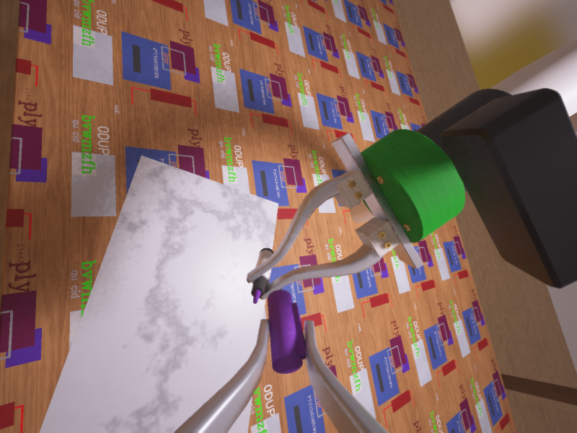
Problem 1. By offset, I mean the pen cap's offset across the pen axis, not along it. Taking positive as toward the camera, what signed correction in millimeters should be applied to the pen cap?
-13.8 mm
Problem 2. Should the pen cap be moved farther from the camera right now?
Yes
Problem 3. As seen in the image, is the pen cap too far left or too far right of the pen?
Too far right
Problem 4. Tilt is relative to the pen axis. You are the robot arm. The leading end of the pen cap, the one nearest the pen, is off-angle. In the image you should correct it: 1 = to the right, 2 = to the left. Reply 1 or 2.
1
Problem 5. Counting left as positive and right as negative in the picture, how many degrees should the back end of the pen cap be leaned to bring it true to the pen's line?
10°
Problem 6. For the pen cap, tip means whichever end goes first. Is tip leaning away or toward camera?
toward
